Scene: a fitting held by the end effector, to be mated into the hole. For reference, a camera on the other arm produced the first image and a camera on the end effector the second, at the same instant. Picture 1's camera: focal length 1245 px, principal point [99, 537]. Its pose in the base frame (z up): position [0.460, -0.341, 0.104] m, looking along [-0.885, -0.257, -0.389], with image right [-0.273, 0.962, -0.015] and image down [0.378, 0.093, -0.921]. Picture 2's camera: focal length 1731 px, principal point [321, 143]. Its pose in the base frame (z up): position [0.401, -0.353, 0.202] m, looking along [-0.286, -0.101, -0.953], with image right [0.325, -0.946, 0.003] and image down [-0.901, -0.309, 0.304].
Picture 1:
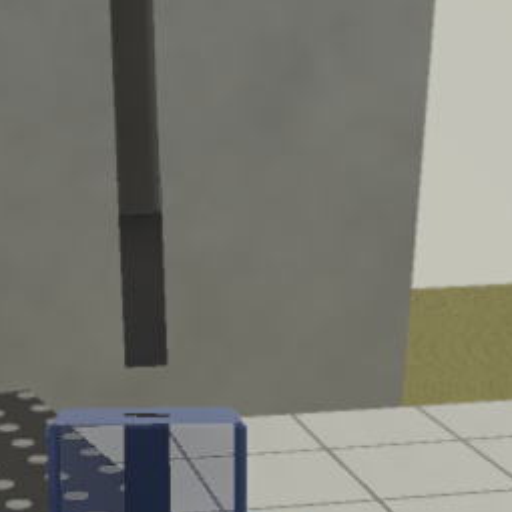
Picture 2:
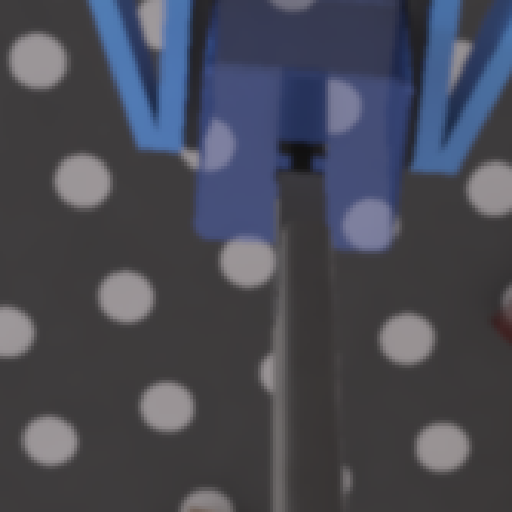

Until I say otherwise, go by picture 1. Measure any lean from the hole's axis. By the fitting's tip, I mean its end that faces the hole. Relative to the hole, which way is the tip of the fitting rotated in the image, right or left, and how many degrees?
Right, 2 degrees
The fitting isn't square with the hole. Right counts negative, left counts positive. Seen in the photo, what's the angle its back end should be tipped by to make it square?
-2°
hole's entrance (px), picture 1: [146, 415]
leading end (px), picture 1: [146, 365]
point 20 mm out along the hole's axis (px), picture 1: [144, 174]
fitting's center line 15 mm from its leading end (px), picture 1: [139, 184]
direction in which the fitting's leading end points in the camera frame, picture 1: [0.05, 0.98, 0.18]
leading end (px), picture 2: [299, 191]
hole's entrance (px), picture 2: [300, 163]
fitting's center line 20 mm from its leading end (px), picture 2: [303, 347]
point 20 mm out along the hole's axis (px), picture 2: [295, 309]
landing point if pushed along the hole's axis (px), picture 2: [300, 164]
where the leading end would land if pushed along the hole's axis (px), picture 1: [146, 415]
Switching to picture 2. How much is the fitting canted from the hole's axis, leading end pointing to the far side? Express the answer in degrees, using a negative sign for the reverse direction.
0
